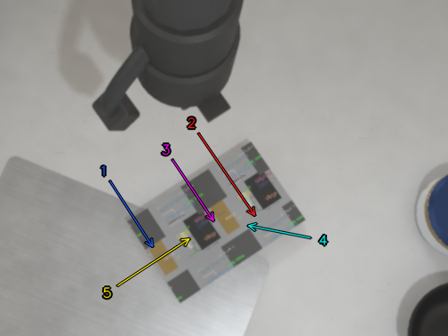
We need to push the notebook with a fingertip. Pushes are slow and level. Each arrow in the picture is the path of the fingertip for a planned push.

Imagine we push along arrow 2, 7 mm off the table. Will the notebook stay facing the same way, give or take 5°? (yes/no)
no
